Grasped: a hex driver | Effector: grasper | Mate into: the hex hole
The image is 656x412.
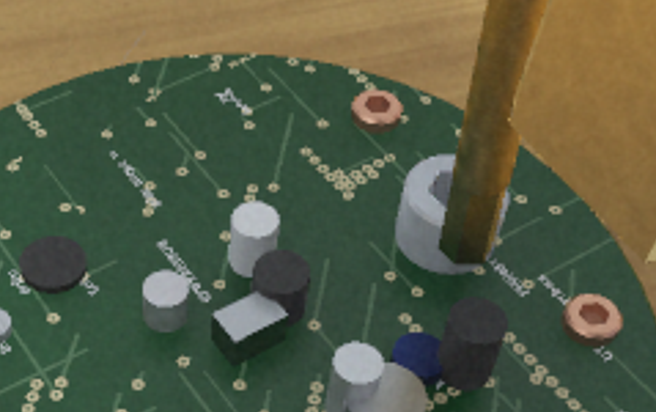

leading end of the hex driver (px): [464, 250]
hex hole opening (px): [457, 189]
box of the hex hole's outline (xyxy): [430, 171, 484, 207]
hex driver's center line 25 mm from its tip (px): [511, 44]
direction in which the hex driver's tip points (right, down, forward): [0.02, 0.64, 0.77]
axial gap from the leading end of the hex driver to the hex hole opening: 2 mm
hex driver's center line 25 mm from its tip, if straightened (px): [521, 54]
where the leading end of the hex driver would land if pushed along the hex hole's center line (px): [461, 260]

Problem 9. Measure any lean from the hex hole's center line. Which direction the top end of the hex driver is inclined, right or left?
It is inclined to the left.

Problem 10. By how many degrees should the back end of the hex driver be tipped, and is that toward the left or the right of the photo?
2°, toward the right.

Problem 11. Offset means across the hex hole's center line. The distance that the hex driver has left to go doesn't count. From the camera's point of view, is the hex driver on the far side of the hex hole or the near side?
The near side

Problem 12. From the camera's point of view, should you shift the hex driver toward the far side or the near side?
The far side

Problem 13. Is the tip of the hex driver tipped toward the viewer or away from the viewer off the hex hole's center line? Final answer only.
toward
